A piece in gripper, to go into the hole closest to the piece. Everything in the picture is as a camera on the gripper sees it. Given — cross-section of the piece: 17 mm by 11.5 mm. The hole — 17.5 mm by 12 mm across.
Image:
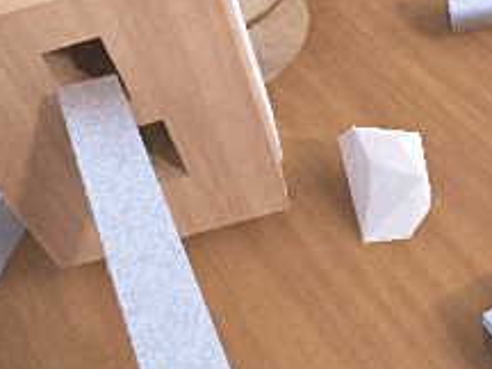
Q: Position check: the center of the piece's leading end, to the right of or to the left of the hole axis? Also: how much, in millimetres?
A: right, 0.6 mm
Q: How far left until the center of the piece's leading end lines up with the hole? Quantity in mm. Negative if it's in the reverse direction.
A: 0.6
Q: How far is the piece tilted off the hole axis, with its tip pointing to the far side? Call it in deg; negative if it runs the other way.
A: 4.1
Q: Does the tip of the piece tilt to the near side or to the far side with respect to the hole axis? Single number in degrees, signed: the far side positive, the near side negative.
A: 4.1
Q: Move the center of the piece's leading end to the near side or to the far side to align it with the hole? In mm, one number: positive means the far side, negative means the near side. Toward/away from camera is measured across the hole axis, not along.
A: -3.8
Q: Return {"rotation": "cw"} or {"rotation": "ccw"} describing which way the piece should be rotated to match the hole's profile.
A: {"rotation": "ccw"}
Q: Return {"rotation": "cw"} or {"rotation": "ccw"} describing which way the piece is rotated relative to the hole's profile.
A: {"rotation": "cw"}
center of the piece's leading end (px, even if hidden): (92, 111)
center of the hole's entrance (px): (88, 77)
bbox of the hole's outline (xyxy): [40, 36, 132, 115]
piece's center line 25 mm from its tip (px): (123, 200)
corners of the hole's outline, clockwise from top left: (40, 53), (100, 36), (132, 99), (77, 115)
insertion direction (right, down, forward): [-0.15, -0.77, 0.62]
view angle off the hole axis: 41.8°
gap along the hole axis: 5.4 mm
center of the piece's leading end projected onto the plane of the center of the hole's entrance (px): (92, 92)
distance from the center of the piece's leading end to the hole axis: 3.8 mm
